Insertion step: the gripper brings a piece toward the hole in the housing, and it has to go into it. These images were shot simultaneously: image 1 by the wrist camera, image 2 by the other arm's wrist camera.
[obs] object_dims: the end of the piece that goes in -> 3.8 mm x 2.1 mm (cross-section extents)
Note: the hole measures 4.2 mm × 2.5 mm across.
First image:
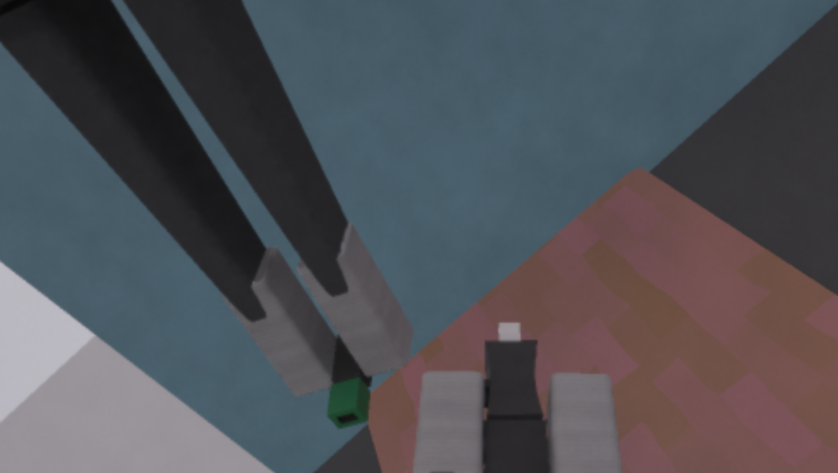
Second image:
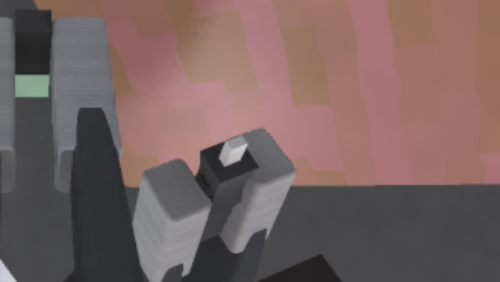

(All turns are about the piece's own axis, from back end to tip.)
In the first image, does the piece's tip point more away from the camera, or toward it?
away
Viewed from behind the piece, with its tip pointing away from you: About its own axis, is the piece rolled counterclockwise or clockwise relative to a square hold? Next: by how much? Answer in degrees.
0°
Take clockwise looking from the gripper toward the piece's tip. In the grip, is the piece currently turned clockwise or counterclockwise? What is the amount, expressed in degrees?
0°
